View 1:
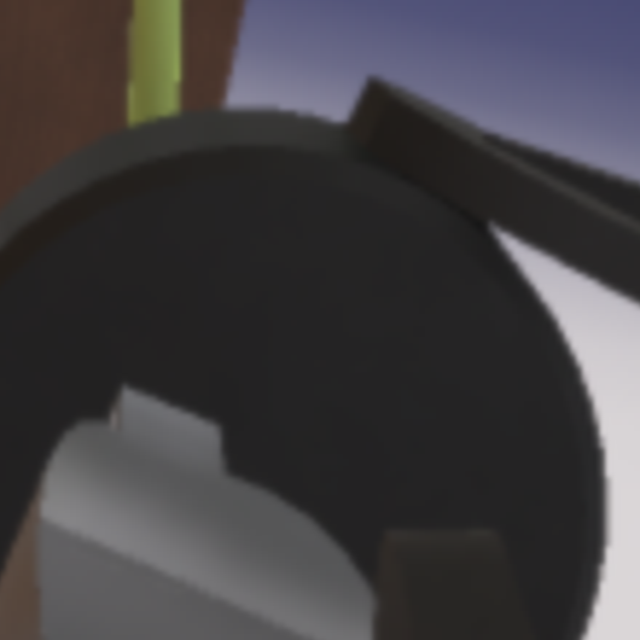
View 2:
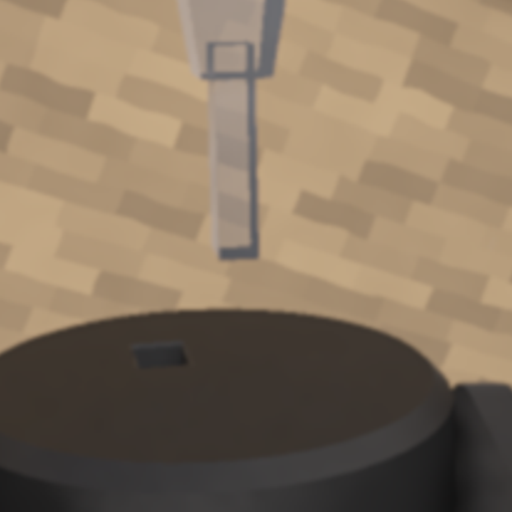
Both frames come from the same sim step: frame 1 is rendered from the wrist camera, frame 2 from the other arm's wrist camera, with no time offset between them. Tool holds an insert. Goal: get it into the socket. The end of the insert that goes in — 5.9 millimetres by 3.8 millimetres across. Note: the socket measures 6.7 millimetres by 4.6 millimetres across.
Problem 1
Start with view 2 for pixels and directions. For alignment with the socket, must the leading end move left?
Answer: Yes

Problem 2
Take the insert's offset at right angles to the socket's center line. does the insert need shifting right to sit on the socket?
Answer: no

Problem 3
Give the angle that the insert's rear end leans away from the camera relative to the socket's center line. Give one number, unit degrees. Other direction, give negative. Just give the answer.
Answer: 0.0

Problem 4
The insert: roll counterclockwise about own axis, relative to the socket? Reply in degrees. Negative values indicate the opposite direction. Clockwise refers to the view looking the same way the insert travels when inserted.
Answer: -1.9

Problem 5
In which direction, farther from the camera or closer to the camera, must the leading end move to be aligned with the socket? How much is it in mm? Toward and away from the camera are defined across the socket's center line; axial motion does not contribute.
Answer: 3.0 mm closer
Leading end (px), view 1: [157, 436]
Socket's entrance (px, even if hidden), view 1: [143, 533]
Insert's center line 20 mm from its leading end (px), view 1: [160, 533]
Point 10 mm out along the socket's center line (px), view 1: [143, 582]
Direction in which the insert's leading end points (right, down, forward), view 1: [-0.05, 0.05, 1.00]
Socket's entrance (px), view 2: [160, 354]
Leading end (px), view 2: [235, 253]
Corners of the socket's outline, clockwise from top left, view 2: [132, 345], [181, 342], [190, 363], [139, 367]
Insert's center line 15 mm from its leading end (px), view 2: [231, 95]
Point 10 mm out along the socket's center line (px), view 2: [157, 247]
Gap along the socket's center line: 8.5 mm
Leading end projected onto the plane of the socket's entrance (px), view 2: [237, 342]
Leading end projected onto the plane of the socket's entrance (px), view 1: [156, 401]
